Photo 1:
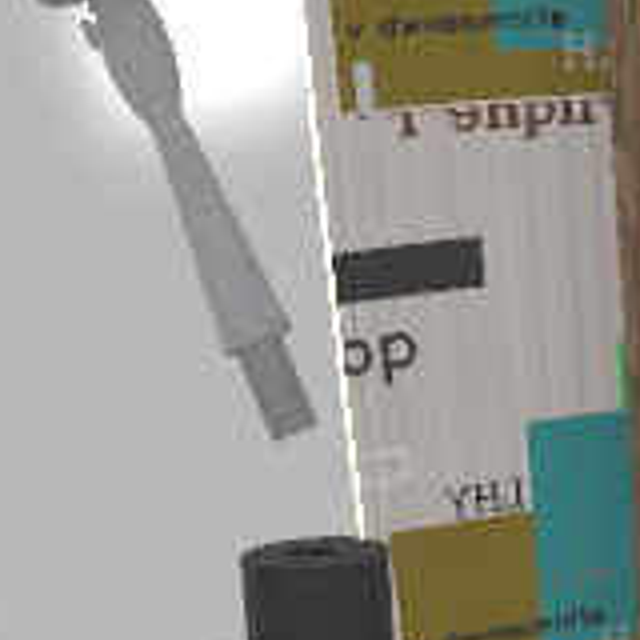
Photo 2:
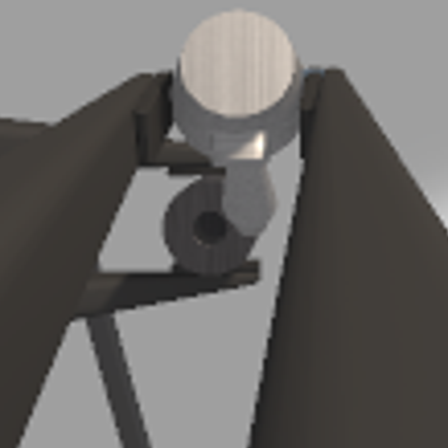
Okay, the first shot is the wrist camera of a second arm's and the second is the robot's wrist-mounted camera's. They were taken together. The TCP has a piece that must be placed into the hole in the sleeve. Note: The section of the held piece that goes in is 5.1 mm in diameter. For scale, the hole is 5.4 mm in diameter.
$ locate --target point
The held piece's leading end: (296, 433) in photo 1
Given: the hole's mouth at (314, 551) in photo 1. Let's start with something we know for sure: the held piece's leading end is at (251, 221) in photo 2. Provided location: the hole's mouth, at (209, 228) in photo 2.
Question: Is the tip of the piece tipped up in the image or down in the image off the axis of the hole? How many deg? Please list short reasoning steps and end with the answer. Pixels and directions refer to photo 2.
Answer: Tip at (251, 221)
50 mm back along its center line: (241, 113)
If it were straight, that would be at (222, 269)
The difference has a component of 153.4 px up in the image
At about 8.9 px/mm, that's 153.4 / 8.9 = 17.2 mm
Its rear end leans asin(17.2 / 50) = 20° that way, so its tip points down in the image
=> 20° down
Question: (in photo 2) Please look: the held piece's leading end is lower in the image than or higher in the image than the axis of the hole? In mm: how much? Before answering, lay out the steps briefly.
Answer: Tip at (251, 221), hole at (209, 228)
Gap along the axis ≈ 11.3 mm
Pushed straight in, it lands at (256, 213)
Its miss has a component of 14.7 px up in the image
Scale that way ≈ 6.26 px/mm
Offset = 14.7 / 6.26 = 2.3 mm
=> 2.3 mm higher
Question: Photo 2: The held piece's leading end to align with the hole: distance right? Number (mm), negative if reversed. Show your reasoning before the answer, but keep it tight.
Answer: Tip at (251, 221), hole at (209, 228)
Gap along the axis ≈ 11.3 mm
Pushed straight in, it lands at (256, 213)
Its miss has a component of 46.7 px right
Scale that way ≈ 6.31 px/mm
Offset = 46.7 / 6.31 = 7.4 mm
=> -7.4
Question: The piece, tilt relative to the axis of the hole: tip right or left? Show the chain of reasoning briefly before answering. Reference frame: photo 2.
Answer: Tip at (251, 221)
50 mm back along its center line: (241, 113)
If it were straight, that would be at (222, 269)
The difference has a component of 19.6 px right
At about 8.96 px/mm, that's 19.6 / 8.96 = 2.2 mm
Its rear end leans asin(2.2 / 50) = 3° that way, so its tip points left
=> Left
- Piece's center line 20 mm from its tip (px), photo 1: (224, 261)
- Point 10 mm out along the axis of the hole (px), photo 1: (309, 454)
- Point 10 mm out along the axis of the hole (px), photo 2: (203, 235)
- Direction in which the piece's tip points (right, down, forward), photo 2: [-0.10, 0.22, 0.97]
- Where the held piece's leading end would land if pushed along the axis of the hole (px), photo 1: (302, 538)
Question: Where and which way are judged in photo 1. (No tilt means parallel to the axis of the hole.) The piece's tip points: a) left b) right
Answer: b
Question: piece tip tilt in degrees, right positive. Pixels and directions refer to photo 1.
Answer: 20
